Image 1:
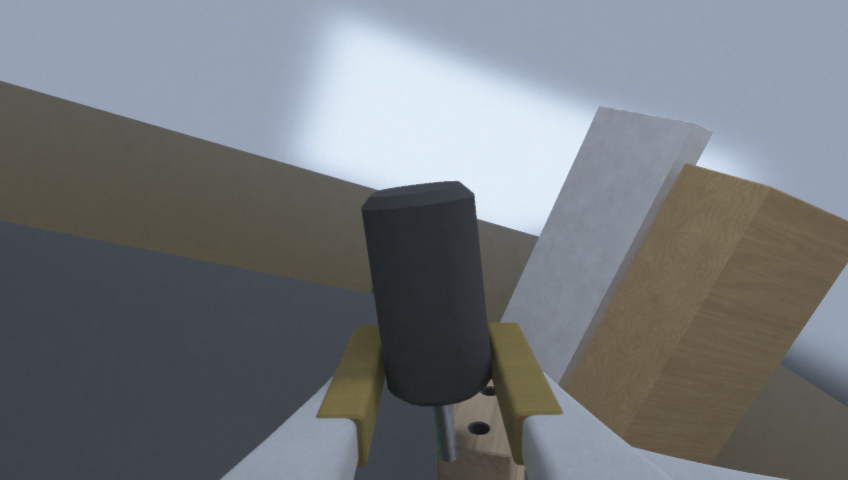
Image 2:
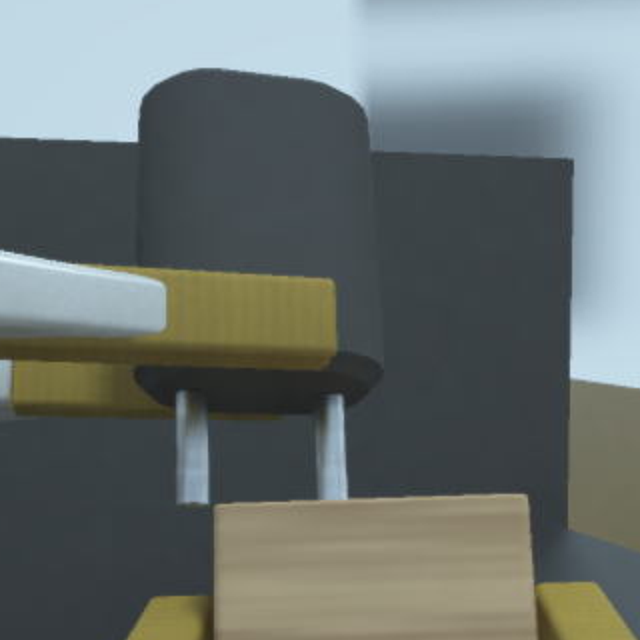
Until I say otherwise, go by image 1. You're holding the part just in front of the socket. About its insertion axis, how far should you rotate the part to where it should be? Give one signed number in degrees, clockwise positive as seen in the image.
+15°
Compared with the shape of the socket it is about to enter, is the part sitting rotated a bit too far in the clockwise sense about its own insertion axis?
No
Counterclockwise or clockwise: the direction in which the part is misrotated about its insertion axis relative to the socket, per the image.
counterclockwise
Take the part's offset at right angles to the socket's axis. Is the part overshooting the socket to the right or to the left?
left
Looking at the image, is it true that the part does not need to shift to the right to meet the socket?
No
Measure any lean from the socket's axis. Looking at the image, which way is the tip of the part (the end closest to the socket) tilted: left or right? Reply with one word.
right
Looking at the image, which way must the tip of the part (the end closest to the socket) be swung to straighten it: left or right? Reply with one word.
left
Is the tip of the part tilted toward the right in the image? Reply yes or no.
yes
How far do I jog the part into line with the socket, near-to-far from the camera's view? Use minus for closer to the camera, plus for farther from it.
+12.8 mm
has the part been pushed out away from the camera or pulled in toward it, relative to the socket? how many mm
pulled in toward the camera, 12.8 mm
